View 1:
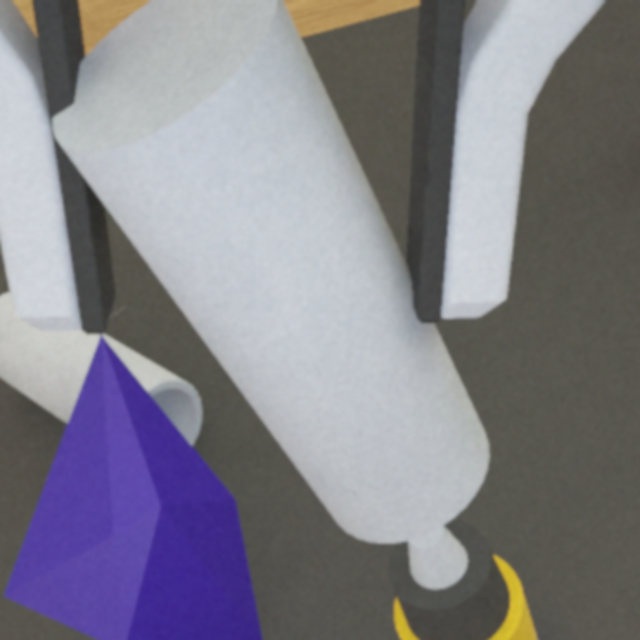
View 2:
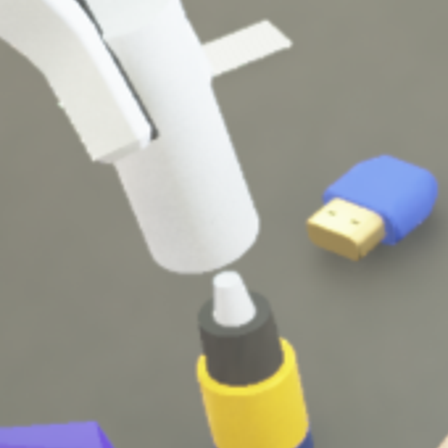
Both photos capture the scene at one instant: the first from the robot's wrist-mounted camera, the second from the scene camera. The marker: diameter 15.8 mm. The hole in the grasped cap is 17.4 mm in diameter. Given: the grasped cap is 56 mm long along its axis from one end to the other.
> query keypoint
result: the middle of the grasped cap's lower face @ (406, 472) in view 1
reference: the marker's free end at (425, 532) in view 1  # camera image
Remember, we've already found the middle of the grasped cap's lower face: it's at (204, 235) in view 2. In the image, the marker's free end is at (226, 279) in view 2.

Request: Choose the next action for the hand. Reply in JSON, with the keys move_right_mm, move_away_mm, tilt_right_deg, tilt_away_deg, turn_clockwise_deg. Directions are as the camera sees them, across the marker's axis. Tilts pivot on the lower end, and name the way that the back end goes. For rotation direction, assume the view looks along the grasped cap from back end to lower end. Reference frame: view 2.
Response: {"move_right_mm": 2.2, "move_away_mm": -1.1, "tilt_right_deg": 6, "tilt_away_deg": 4, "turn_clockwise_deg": 0}
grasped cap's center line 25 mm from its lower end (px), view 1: (322, 330)
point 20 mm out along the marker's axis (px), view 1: (386, 444)
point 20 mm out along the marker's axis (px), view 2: (208, 196)
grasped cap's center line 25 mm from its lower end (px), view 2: (166, 136)
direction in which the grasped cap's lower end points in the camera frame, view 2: [0.11, 0.65, 0.75]
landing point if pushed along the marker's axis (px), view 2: (214, 278)
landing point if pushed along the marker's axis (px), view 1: (425, 516)
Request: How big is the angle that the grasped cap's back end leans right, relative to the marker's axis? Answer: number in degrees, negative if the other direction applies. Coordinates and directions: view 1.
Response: -5
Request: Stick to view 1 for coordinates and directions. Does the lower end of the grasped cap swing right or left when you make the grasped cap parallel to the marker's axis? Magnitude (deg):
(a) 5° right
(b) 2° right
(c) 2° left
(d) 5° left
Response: d
